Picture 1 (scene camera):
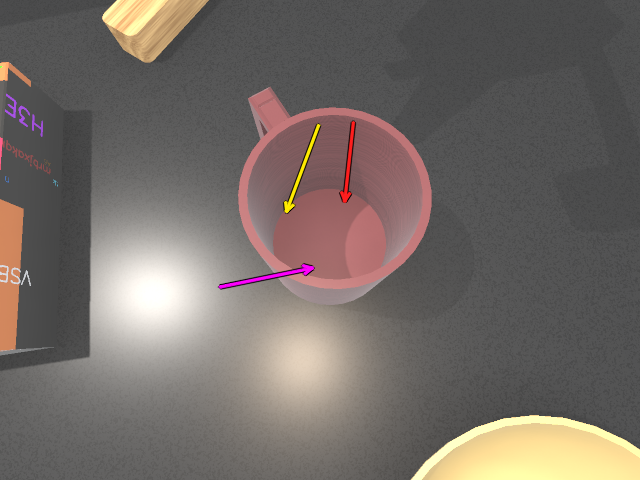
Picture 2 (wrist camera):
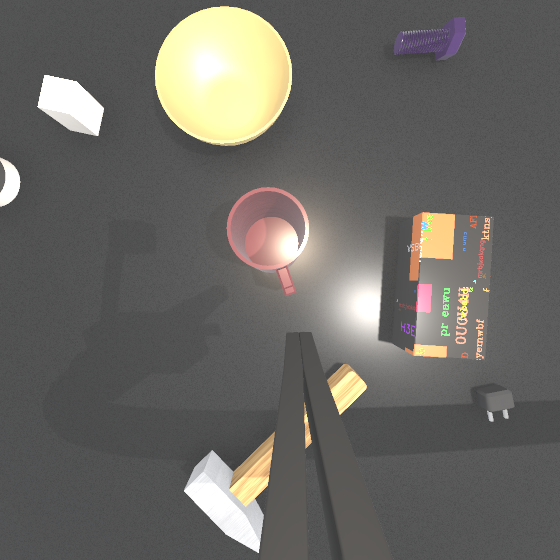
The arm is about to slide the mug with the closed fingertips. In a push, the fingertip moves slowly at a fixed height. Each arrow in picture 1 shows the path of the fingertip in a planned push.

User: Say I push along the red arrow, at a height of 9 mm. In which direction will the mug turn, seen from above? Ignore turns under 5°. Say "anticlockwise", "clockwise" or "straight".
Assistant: clockwise
